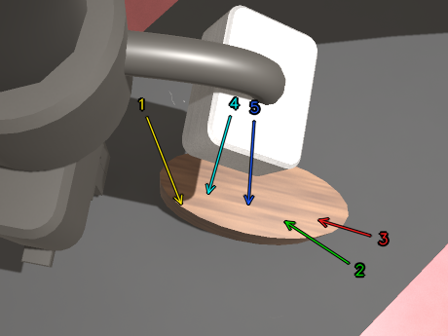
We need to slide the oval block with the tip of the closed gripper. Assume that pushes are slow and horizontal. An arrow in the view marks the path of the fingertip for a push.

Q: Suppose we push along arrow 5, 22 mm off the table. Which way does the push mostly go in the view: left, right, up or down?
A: down

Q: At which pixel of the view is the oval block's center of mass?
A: [247, 199]

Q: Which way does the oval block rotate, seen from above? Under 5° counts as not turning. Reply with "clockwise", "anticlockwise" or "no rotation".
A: no rotation
